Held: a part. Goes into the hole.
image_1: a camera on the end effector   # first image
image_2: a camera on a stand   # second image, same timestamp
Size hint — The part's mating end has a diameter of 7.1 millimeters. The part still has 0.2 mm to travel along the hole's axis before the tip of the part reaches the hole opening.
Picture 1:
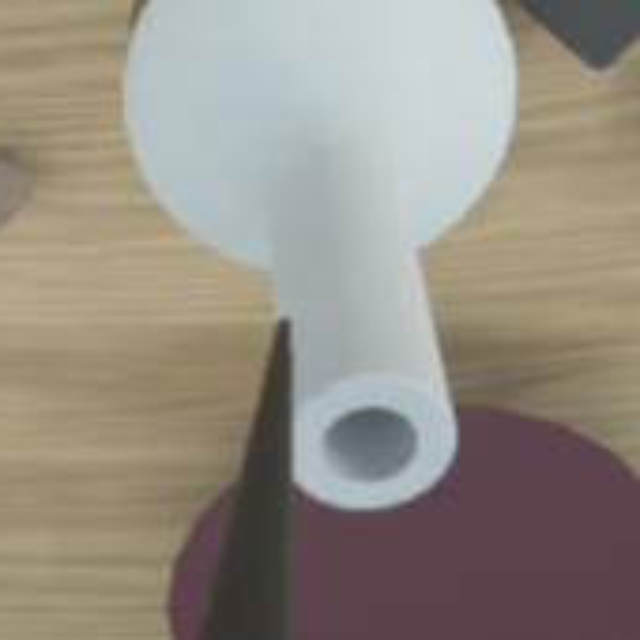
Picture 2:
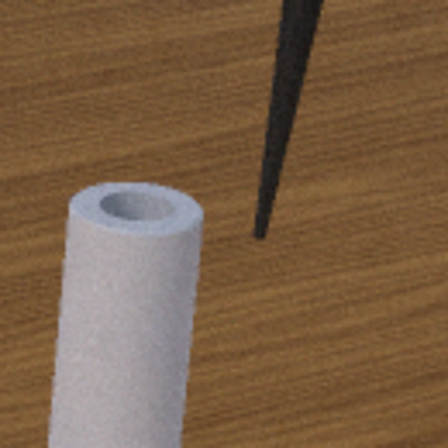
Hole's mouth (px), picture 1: (369, 445)
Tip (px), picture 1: (284, 324)
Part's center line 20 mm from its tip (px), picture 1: (269, 448)
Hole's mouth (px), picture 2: (136, 206)
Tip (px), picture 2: (258, 238)
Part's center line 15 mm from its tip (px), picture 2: (282, 113)
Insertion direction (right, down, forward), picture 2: [-0.05, 0.84, 0.55]
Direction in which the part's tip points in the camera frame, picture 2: [-0.12, 0.86, 0.50]
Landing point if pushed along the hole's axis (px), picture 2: (258, 239)
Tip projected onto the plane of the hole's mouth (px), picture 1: (284, 323)

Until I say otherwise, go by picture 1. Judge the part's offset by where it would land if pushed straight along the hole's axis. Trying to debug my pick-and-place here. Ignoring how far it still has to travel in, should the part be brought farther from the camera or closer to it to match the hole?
Farther

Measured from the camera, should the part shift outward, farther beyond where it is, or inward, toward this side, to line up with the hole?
Outward

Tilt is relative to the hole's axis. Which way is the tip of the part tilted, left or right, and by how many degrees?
Right, 5 degrees
